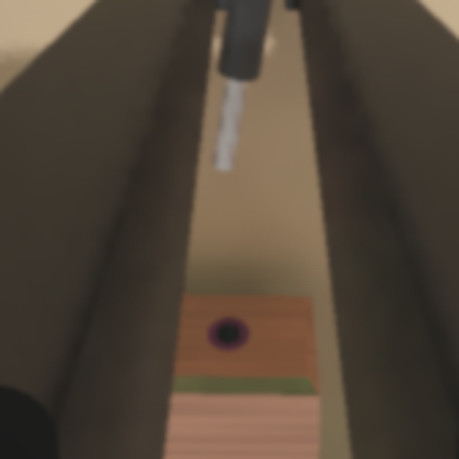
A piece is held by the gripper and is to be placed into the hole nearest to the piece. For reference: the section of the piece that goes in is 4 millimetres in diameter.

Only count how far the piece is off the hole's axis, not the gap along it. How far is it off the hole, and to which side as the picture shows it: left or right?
0.8 mm to the left

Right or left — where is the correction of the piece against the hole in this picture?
Right

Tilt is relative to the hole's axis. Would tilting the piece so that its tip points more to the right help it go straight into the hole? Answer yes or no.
yes

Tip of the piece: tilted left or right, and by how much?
Left by 9°

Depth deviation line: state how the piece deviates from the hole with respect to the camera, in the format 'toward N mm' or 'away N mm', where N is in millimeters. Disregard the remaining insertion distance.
away 2.8 mm
